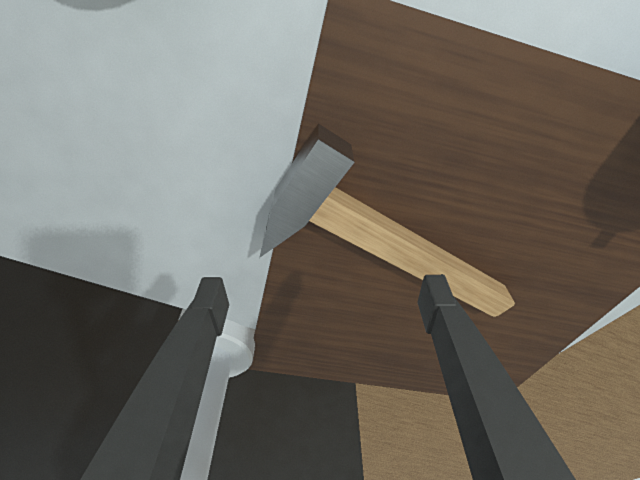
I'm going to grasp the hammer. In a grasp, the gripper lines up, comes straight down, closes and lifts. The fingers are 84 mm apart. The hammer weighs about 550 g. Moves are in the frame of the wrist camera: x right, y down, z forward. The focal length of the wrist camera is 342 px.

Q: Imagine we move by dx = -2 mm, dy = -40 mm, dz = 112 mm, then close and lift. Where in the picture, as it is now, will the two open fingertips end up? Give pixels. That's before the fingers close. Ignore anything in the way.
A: (264, 217) and (374, 215)

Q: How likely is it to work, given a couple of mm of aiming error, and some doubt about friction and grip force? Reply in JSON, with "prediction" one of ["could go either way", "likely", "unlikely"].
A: {"prediction": "unlikely"}
